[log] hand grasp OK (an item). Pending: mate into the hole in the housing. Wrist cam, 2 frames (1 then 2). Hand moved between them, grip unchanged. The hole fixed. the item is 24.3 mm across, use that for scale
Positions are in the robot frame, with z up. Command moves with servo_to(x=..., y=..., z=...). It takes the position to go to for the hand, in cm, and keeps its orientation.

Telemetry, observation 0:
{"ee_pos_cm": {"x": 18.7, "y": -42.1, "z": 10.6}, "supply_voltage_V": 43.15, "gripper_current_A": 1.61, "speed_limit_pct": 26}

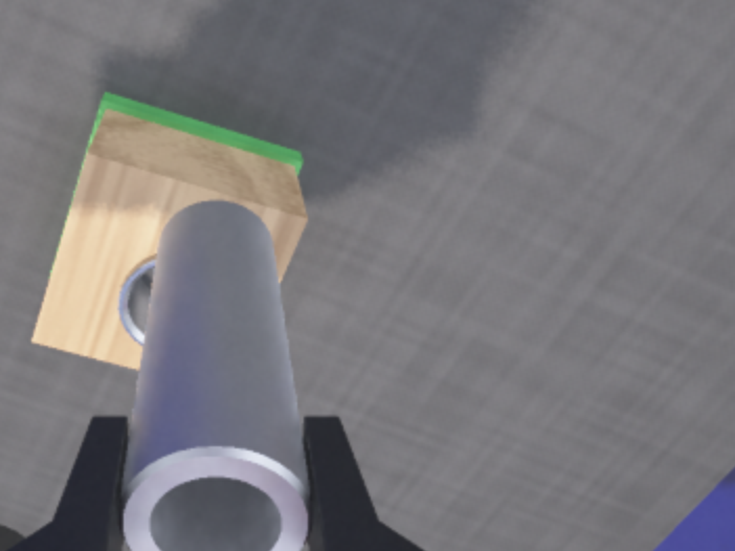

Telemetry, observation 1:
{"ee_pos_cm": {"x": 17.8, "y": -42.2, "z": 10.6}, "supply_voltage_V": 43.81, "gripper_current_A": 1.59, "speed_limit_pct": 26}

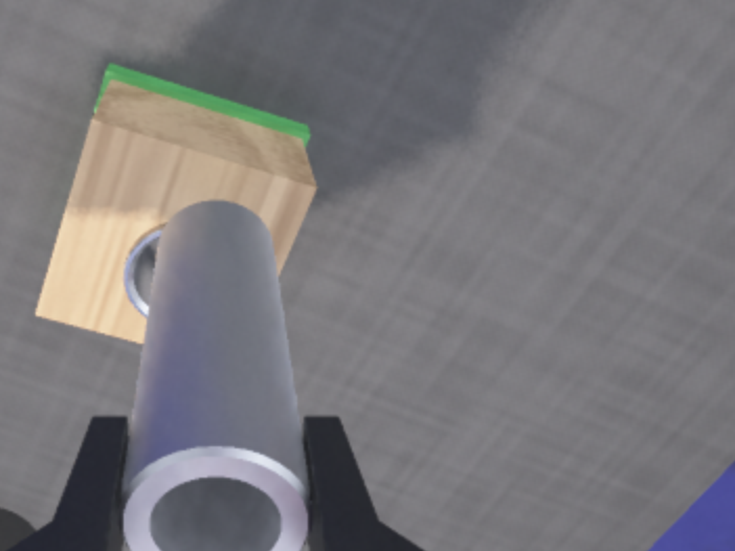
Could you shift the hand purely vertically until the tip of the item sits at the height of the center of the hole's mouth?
servo_to(x=17.8, y=-42.2, z=8.8)
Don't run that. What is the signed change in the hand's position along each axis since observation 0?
{"x": -0.9, "y": -0.1, "z": 0.0}
